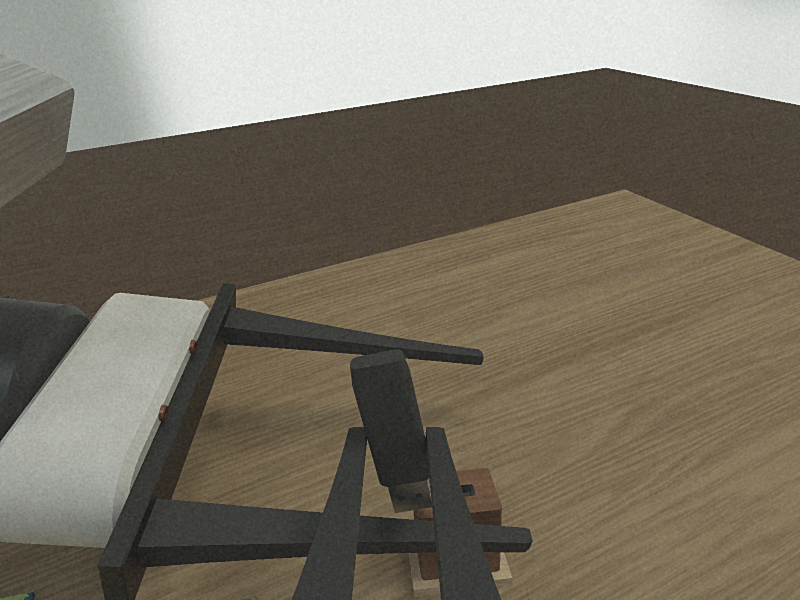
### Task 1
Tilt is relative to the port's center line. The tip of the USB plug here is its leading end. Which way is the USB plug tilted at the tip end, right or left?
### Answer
Right

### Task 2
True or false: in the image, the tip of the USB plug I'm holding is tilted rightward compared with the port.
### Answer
True

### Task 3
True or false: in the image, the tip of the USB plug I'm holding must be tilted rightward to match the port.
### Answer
False

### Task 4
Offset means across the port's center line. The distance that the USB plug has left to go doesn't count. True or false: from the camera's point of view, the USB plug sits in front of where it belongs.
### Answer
True

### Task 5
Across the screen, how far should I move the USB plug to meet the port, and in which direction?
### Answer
13 mm to the right

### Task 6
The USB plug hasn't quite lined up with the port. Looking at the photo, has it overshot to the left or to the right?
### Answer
It has overshot to the left.

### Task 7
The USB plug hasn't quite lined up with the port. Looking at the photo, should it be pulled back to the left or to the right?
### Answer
It should be pulled back to the right.

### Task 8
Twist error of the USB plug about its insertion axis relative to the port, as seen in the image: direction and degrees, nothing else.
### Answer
clockwise 5°
